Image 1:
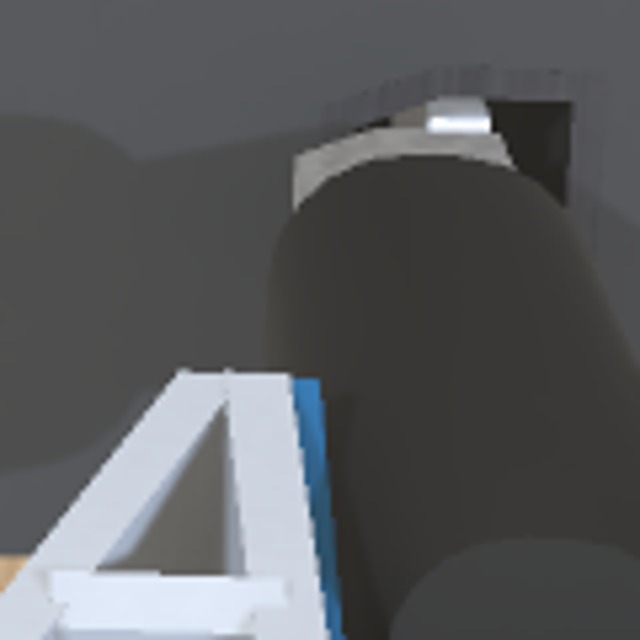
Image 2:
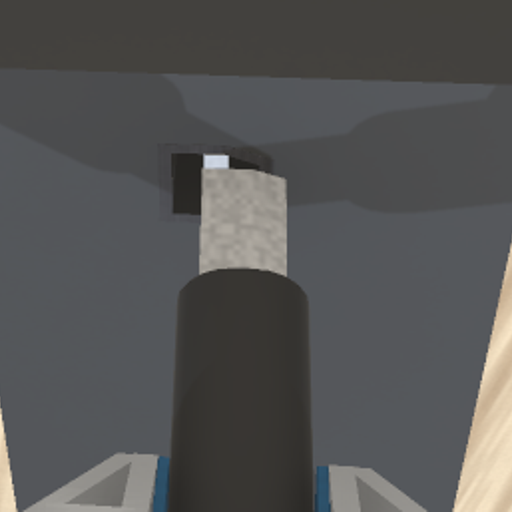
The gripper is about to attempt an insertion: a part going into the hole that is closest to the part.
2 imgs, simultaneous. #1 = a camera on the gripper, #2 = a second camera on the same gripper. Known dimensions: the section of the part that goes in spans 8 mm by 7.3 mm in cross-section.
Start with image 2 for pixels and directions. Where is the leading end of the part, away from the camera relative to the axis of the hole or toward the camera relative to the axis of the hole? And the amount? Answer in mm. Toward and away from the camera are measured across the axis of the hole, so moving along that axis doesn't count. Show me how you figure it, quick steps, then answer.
Image 2: tip at [243, 195], hole at [215, 185]
Image 1: tip at [391, 232], hole at [458, 209]
Let g be the gap along the axis, d the offset away from image 2's camera, and s the offset to the right in image 2
s ≈ 2.5 mm
In image 2 it looks 0.7 mm out along the axis: 0.77 g + 0.64 d - 0.01 s = 0.7
In image 1 it looks 0.0 mm out along the axis: 0.36 g - 0.87 d - 0.35 s = 0.0
Solving: g = 1.3 mm, d = -0.5 mm
Answer: 0.5 mm toward

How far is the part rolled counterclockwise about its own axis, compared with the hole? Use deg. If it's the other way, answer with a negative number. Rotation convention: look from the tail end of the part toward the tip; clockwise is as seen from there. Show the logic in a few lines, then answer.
Across its tip, its midline runs from [202, 193] to [284, 196]
Matched to the hole, that would run from [202, 193] to [284, 196]
So it's rolled about 0°
Answer: 0

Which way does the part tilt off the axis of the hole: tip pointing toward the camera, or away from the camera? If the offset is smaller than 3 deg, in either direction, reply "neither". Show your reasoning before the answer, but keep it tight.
Tip at [243, 195]
20 mm back along its center line: [241, 396]
If it were straight, that would be at [238, 391]
The difference has a component of 5.8 px away from the camera
At about 6.88 px/mm, that's 5.8 / 6.88 = 0.8 mm
Its tail end leans asin(0.8 / 20) = 2° that way, so its tip points toward the camera
Answer: neither

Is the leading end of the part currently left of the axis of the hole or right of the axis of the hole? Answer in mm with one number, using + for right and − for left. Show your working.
Tip at [243, 195], hole at [215, 185]
Gap along the axis ≈ 1.4 mm
Pushed straight in, it lands at [244, 182]
Its miss has a component of 28.3 px right
Scale that way ≈ 11.15 px/mm
Offset = 28.3 / 11.15 = 2.5 mm
Answer: +2.5
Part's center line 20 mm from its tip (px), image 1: [451, 428]
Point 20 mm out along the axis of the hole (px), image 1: [533, 426]
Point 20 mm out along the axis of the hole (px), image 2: [207, 377]
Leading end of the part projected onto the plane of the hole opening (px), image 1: [388, 219]
